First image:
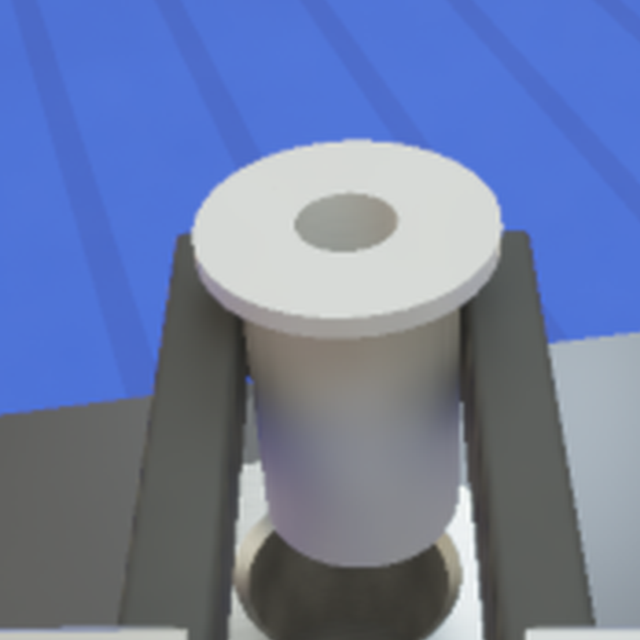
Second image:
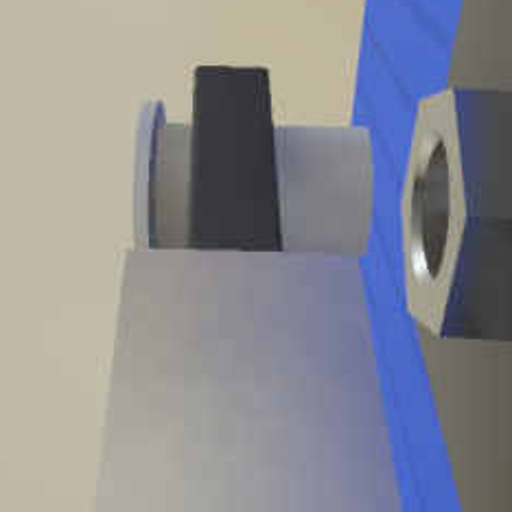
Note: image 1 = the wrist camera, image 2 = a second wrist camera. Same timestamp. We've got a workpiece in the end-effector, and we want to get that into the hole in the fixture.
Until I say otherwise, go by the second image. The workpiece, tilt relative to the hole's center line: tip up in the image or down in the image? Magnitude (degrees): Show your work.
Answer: Tip at (363, 191)
30 mm back along its center line: (154, 185)
If it were straight, that would be at (154, 179)
The difference has a component of 6.6 px down in the image
At about 6.91 px/mm, that's 6.6 / 6.91 = 1.0 mm
Its tail end leans asin(1.0 / 30) = 2° that way, so its tip points up in the image
=> 2° up
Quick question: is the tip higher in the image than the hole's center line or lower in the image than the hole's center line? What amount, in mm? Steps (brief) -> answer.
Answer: Tip at (363, 191), hole at (428, 208)
Gap along the axis ≈ 9.4 mm
Pushed straight in, it lands at (429, 195)
Its miss has a component of 13.4 px up in the image
Scale that way ≈ 7.0 px/mm
Offset = 13.4 / 7.0 = 1.9 mm
=> 1.9 mm higher
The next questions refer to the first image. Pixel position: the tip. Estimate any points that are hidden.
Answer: (362, 493)
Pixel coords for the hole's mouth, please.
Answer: (348, 569)
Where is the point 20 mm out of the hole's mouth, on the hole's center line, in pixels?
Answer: (346, 420)
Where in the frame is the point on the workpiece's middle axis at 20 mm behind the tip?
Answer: (352, 330)
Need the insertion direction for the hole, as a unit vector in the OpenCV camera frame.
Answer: [0.02, 0.79, 0.61]
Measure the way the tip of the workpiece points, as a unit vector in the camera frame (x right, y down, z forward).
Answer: [0.06, 0.79, 0.61]
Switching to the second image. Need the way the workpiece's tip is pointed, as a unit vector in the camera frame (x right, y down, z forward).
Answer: [1.00, 0.03, -0.05]
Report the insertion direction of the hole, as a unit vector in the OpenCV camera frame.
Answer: [1.00, 0.06, -0.03]
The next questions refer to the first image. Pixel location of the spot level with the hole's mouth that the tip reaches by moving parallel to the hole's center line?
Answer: (362, 559)
